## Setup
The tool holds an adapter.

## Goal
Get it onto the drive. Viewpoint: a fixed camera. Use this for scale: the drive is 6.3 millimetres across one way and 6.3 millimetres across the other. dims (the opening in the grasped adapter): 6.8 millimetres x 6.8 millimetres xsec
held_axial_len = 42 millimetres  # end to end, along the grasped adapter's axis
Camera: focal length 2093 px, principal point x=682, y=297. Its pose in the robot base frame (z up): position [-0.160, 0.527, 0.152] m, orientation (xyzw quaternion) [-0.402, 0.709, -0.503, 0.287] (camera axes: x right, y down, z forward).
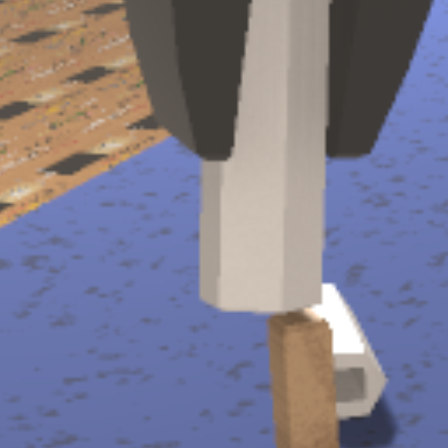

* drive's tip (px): x=298, y=316
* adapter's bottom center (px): x=260, y=302
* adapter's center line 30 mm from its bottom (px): x=265, y=57
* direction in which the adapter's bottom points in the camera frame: [-0.06, 0.98, 0.18]
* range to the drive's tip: 26.4 cm
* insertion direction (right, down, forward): [0.00, 0.94, 0.33]
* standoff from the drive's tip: 2.4 mm
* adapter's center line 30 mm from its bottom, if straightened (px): x=242, y=63
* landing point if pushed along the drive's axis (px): x=261, y=321

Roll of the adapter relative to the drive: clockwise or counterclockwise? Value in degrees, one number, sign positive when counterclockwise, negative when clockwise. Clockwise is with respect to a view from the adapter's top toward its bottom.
0

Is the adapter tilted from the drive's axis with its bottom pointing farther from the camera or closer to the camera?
closer

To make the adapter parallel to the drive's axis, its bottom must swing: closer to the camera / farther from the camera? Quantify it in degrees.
farther, 8°

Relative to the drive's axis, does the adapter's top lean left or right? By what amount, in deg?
right, 5°

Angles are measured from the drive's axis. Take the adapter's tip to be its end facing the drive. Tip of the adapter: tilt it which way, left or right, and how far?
5° to the right

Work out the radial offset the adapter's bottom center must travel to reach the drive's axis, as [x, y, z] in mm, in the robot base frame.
[-0.7, -4.5, 0.0]

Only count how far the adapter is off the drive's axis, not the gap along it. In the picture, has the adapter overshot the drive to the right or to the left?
It has overshot to the left.

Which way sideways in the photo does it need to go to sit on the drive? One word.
right

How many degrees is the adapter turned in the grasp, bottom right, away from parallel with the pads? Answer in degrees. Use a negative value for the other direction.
0

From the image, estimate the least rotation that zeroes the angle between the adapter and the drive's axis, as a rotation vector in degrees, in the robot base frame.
[-8, -6, 0]

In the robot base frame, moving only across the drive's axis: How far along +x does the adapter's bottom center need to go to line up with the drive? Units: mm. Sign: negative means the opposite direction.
-0.7
